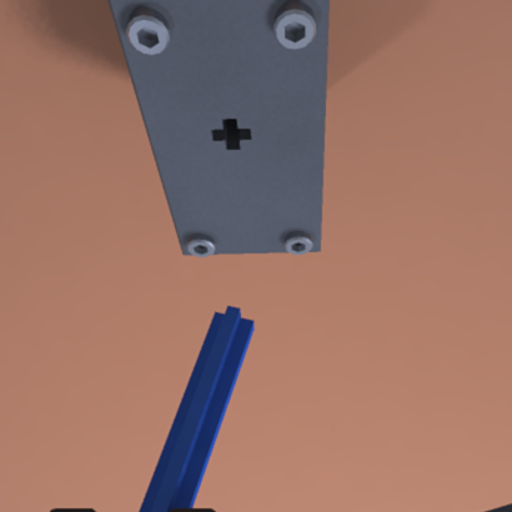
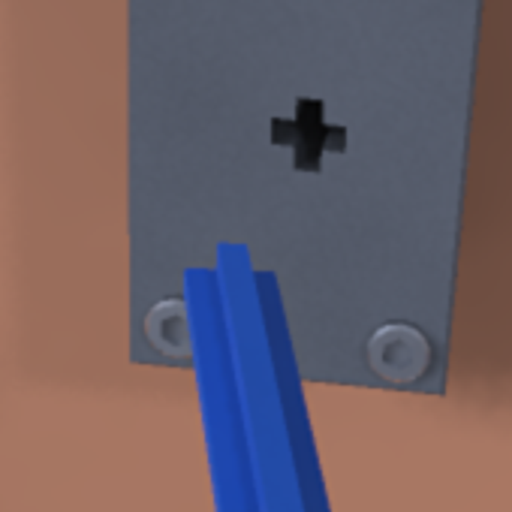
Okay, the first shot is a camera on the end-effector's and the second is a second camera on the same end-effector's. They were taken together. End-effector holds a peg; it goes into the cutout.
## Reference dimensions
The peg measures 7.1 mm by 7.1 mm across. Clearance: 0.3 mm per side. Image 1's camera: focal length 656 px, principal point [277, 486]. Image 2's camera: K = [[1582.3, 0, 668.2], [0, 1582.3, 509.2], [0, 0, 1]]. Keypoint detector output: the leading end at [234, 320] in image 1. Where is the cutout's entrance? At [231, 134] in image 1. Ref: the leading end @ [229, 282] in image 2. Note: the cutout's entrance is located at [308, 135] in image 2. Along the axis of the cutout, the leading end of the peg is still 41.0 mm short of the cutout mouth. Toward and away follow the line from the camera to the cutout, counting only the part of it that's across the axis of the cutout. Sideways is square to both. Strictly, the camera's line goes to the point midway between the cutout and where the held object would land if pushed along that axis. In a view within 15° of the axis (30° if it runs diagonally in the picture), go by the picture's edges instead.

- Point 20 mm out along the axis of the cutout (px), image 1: [229, 222]
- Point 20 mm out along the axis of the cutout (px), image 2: [283, 192]
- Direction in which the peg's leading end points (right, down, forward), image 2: [-0.30, -0.62, 0.73]
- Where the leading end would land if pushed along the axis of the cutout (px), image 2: [292, 145]
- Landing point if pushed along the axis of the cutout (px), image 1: [238, 129]
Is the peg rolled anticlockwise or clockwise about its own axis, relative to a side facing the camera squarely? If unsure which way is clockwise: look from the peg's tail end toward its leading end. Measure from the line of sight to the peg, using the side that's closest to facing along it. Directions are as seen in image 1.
Anticlockwise
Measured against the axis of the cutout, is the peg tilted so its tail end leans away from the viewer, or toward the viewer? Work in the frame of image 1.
Toward
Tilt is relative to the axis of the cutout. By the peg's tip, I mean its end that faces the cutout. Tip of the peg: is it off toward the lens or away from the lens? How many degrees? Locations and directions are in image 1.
Away from the lens, 7.8°
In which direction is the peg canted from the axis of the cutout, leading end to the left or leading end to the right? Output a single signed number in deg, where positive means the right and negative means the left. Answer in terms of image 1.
15.4
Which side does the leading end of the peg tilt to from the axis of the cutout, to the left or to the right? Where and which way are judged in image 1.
Right
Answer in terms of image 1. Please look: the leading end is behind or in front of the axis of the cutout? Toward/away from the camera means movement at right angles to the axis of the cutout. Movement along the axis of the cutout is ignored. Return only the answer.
In front
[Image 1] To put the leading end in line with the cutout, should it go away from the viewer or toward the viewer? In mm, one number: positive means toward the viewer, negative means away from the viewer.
-1.4
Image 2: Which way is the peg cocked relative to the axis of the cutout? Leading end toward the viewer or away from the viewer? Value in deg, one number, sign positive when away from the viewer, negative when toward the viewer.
-4.0
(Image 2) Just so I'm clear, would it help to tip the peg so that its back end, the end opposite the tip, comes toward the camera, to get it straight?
Yes
